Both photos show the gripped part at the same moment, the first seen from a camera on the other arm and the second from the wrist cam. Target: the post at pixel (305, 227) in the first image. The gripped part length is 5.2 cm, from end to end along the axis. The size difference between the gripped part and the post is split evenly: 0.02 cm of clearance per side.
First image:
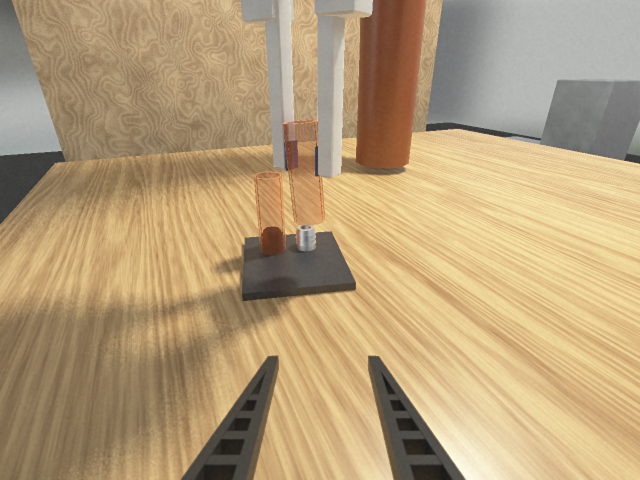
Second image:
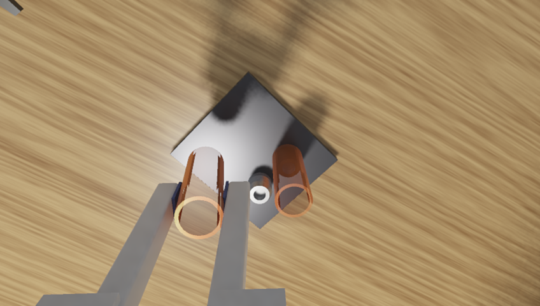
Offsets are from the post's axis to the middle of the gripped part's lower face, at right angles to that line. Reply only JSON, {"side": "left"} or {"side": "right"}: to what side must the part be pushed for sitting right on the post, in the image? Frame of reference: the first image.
{"side": "left"}
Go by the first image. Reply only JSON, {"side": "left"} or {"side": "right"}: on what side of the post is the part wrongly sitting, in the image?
{"side": "right"}
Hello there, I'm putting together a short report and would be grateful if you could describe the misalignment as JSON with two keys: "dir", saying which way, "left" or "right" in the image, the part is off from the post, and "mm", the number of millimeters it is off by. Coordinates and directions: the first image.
{"dir": "right", "mm": 2.6}
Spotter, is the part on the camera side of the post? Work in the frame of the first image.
Yes
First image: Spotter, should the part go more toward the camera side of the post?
No
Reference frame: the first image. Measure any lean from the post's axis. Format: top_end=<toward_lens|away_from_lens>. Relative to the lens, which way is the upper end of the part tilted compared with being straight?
top_end=away_from_lens
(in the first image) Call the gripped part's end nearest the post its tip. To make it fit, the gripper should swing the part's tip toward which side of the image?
Left
